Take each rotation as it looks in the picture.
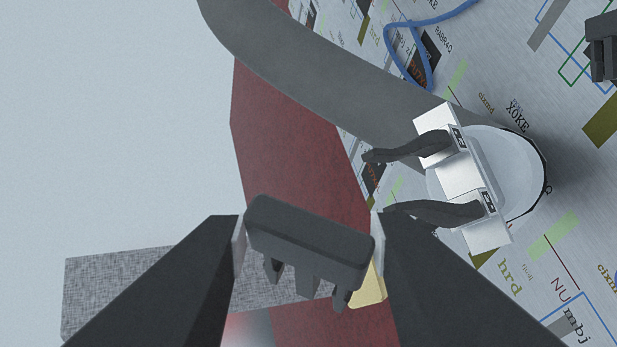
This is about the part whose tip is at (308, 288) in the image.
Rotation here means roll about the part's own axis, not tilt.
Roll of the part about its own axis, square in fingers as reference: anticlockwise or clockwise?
Clockwise
